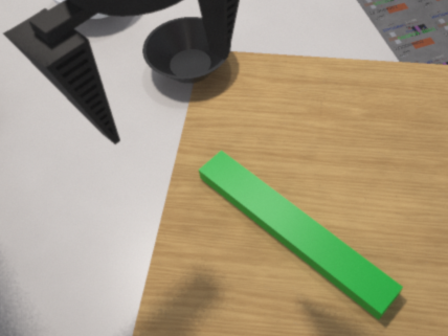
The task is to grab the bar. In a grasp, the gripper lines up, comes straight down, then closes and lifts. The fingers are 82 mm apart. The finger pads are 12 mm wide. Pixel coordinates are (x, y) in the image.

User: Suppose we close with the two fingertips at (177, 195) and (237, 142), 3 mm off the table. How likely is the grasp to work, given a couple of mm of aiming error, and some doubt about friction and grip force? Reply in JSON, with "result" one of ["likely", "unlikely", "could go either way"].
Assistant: {"result": "likely"}
